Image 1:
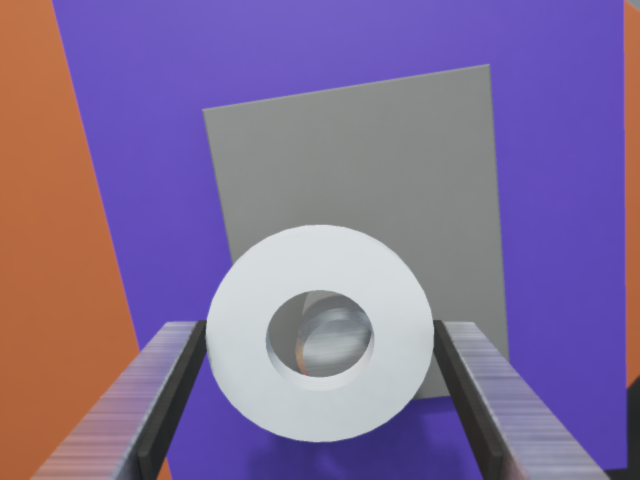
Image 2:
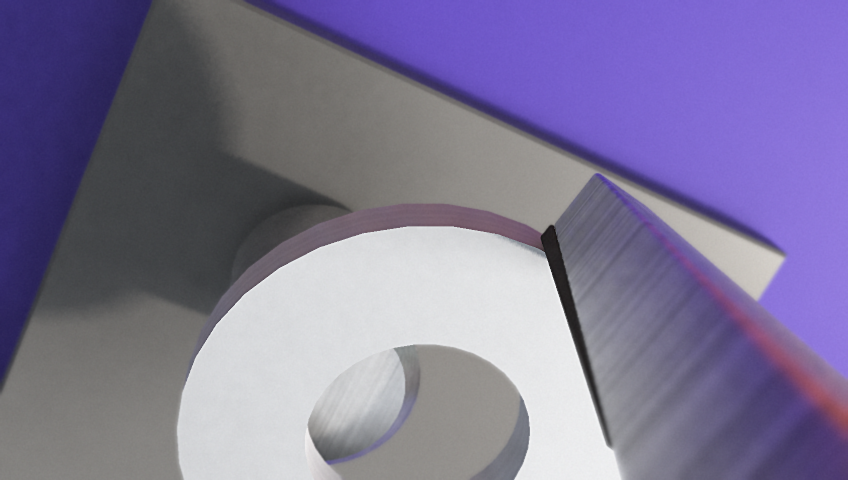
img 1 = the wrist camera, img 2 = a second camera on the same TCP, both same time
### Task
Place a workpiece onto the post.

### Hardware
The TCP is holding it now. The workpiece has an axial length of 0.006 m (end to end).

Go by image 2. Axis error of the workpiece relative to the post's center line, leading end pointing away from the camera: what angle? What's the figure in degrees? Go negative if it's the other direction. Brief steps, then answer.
If it were straight, the workpiece would be seen about 33° from end-on
It's seen about 35° from end-on
Its tail end leans 35 - 33 = 2° farther from the camera, so its leading end points closer to the camera
Answer: -2

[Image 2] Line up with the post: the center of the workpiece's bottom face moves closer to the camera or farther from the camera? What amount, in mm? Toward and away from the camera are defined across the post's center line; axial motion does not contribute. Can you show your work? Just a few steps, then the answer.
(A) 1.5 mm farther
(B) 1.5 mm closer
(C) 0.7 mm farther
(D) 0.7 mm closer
Image 2: leading end at (413, 409), post at (321, 390)
Image 1: leading end at (319, 330), post at (342, 356)
Let g be the gap along the axis, d the offset away from image 2's camera, and s the offset to the right in image 2
s ≈ 9.9 mm
In image 2 it looks 2.9 mm out along the axis: 0.51 g + 0.86 d - 0.07 s = 2.9
In image 1 it looks -5.7 mm out along the axis: 0.45 g - 0.57 d - 0.69 s = -5.7
Solving: g = 4.5 mm, d = 1.5 mm
Answer: B

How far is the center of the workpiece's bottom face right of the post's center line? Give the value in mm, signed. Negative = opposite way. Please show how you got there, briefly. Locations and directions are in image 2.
Leading end at (413, 409), post at (321, 390)
Gap along the axis ≈ 4.4 mm
Pushed straight on, it lands at (409, 388)
Its miss has a component of 87.1 px right
Scale that way ≈ 8.82 px/mm
Offset = 87.1 / 8.82 = 9.9 mm
Answer: 9.9

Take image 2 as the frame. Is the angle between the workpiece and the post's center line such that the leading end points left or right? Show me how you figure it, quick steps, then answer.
Leading end at (413, 409)
10 mm back along its center line: (422, 466)
If it were straight, that would be at (425, 462)
The difference has a component of 3.3 px left
At about 9.88 px/mm, that's 3.3 / 9.88 = 0.3 mm
Its tail end leans asin(0.3 / 10) = 2° that way, so its leading end points right
Answer: right
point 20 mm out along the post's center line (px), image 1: (342, 402)
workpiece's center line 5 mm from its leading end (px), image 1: (320, 339)
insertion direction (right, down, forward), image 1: [0.04, -0.23, 0.97]
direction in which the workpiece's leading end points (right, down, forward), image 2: [-0.10, -0.42, 0.90]
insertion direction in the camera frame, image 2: [-0.13, -0.38, 0.92]
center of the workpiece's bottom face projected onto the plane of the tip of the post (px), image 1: (320, 322)
